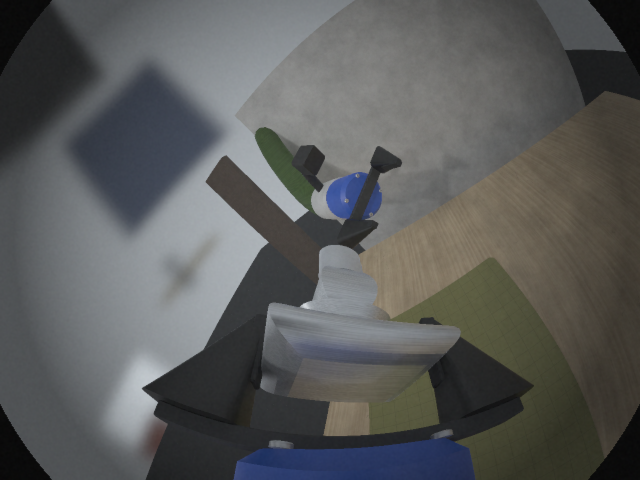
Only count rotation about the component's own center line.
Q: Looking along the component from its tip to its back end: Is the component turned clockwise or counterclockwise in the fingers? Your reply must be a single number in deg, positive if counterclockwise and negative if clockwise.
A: 12.5
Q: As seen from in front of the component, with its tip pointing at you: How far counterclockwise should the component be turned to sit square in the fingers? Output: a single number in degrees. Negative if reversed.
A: -12.5
